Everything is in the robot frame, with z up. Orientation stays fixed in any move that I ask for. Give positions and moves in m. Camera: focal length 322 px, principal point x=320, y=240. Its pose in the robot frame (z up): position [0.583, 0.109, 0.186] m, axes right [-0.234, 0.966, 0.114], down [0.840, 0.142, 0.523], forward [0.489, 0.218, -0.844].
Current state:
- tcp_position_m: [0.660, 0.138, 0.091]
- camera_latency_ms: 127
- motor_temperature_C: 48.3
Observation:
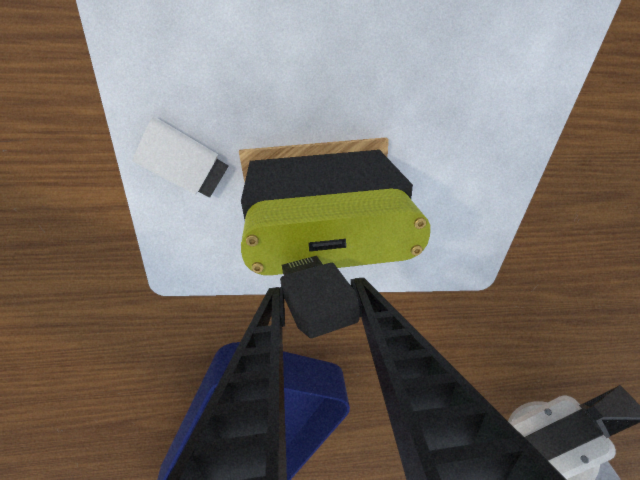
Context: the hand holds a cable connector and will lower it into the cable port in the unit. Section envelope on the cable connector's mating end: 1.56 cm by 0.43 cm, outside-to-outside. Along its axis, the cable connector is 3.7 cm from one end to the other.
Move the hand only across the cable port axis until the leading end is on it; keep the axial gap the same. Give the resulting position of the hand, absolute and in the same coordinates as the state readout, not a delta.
[0.650, 0.148, 0.091]
